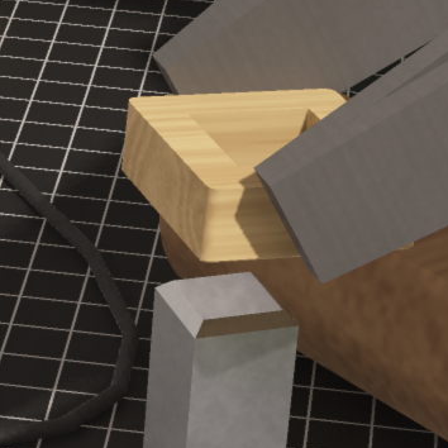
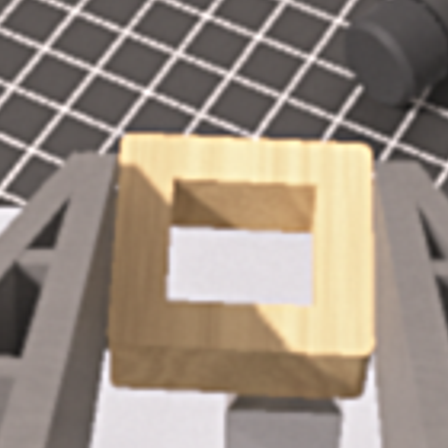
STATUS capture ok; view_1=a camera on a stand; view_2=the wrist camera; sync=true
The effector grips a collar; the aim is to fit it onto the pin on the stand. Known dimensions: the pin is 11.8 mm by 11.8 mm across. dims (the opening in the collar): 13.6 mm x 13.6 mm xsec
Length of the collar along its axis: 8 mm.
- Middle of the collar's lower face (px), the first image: (264, 208)
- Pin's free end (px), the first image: (227, 295)
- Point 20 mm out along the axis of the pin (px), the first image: (242, 123)
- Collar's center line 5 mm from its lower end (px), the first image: (270, 163)
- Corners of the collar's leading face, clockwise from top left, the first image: (118, 168), (322, 157), (417, 250), (201, 264)
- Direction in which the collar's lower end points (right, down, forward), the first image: [-0.10, 0.88, 0.47]
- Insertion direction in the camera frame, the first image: [-0.06, 0.86, 0.50]
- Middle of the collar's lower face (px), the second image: (239, 289)
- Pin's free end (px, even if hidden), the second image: (285, 355)
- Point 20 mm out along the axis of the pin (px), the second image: (294, 232)
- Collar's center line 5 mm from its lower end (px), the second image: (242, 259)
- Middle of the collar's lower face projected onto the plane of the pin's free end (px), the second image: (236, 363)
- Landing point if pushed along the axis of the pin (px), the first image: (254, 315)

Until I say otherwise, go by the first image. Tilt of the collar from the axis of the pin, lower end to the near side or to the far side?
Near side

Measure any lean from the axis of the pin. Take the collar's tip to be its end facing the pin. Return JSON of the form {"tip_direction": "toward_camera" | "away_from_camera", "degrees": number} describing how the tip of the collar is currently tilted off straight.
{"tip_direction": "toward_camera", "degrees": 2}

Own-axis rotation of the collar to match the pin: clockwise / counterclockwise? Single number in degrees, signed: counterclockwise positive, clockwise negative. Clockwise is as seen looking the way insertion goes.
0

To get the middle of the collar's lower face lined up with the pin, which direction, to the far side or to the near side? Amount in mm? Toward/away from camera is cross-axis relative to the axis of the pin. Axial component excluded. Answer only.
4.0 mm to the far side

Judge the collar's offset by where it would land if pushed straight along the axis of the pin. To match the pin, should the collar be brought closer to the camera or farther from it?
Farther

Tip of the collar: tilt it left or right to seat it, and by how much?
Right by 2°

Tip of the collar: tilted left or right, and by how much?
Left by 2°

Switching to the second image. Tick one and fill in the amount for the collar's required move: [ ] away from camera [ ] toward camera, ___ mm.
Away from camera, 1.3 mm

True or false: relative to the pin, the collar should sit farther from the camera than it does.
True
